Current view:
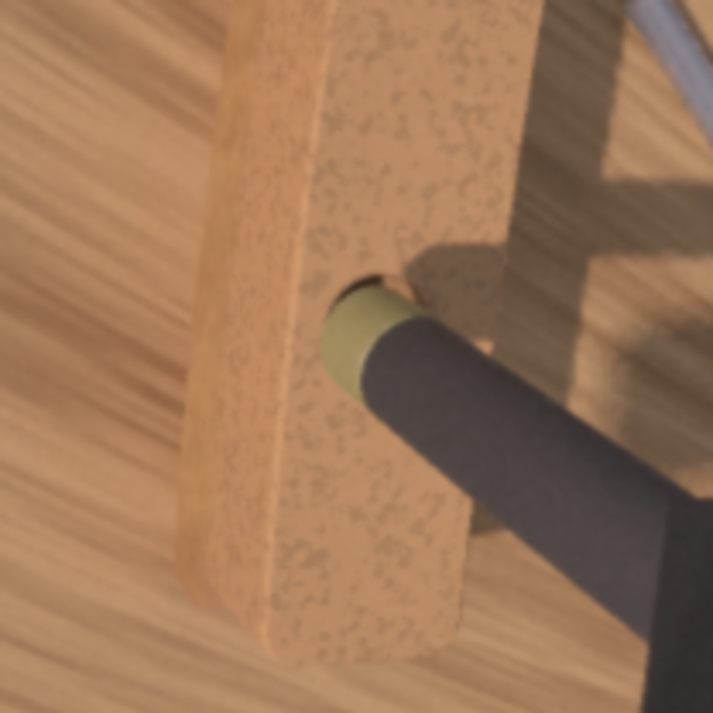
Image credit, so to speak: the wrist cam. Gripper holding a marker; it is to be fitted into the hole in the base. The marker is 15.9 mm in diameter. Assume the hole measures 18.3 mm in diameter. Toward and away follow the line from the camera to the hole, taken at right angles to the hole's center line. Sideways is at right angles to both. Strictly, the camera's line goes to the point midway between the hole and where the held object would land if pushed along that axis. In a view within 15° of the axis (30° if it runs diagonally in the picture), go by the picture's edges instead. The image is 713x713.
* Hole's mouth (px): (381, 331)
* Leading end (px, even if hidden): (366, 336)
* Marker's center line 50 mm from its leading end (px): (555, 482)
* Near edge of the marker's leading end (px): (330, 317)
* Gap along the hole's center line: 19.0 mm
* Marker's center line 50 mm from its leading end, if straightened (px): (535, 430)
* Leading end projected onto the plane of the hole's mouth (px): (320, 310)
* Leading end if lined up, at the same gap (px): (432, 359)

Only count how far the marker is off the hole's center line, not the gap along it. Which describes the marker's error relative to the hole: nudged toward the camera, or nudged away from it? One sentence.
It's nudged toward the camera.

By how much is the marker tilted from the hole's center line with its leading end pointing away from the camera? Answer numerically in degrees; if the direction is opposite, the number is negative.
-7.3

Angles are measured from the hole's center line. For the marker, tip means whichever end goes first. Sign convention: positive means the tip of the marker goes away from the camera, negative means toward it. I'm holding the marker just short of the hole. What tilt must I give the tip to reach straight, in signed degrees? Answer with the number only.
7.3

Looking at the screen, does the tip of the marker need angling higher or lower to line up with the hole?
Lower

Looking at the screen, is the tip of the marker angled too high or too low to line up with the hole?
Too high
